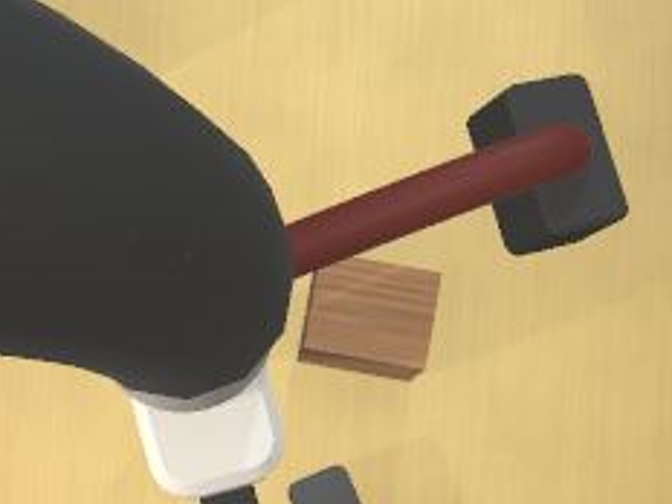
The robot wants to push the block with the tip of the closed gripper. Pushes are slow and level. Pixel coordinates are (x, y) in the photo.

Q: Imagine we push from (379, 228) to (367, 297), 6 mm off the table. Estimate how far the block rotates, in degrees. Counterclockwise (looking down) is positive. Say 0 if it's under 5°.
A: 0

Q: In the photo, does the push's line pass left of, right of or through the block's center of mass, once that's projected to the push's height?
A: Through it

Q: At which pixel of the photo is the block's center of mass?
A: (366, 318)
